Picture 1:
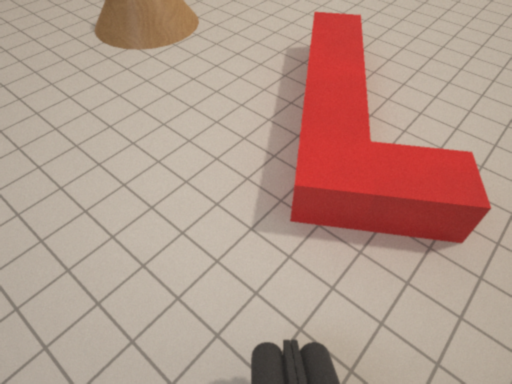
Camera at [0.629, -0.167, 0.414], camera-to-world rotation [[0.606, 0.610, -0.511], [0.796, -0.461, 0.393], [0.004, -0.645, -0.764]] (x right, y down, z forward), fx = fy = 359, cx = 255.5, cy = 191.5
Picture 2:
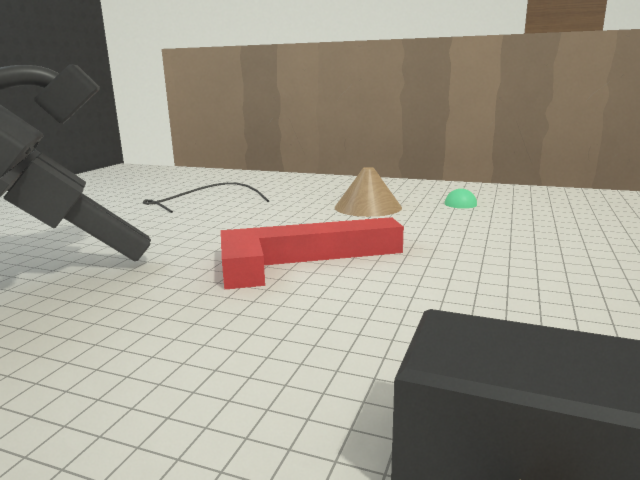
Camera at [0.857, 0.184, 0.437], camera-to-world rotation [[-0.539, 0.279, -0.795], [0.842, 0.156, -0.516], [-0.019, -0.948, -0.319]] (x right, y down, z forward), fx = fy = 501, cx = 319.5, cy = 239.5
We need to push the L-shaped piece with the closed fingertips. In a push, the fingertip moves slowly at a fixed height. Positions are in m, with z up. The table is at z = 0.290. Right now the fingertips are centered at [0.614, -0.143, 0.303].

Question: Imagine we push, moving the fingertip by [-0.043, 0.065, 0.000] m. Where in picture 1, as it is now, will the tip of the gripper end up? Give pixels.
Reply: [340, 179]

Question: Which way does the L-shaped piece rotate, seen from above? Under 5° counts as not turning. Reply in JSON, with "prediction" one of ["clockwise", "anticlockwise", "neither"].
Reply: {"prediction": "neither"}

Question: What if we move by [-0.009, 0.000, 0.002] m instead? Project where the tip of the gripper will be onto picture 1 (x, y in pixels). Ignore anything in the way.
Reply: [269, 342]

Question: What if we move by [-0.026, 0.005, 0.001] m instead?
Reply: [248, 292]
